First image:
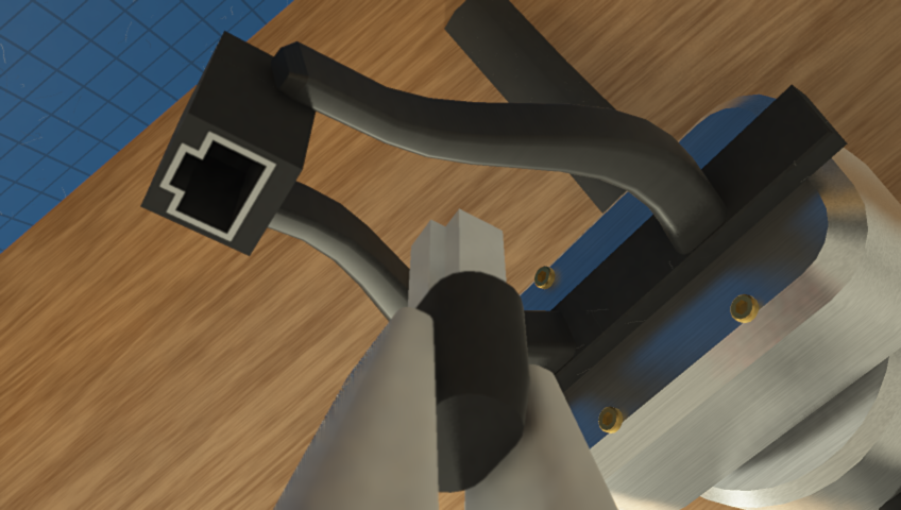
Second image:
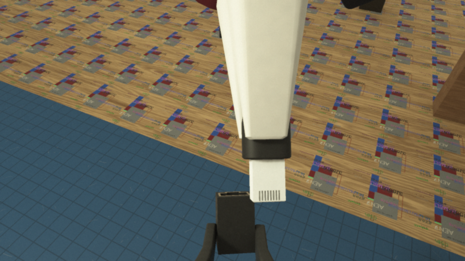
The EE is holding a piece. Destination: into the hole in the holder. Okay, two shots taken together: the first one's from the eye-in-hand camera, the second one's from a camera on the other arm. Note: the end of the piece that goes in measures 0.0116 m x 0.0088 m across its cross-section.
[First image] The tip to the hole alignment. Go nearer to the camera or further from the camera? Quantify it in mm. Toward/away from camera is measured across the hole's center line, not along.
2.2 mm nearer
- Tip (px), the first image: (457, 249)
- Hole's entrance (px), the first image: (220, 188)
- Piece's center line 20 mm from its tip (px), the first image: (458, 353)
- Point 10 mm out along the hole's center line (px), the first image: (204, 234)
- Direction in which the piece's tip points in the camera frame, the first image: [0.00, -0.60, 0.80]
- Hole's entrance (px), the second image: (233, 194)
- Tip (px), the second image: (267, 200)
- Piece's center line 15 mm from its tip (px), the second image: (266, 158)
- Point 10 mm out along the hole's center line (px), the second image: (233, 172)
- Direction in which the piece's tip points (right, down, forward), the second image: [0.02, 1.00, -0.05]
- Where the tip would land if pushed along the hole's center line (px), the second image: (267, 206)
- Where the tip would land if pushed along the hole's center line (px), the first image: (457, 240)
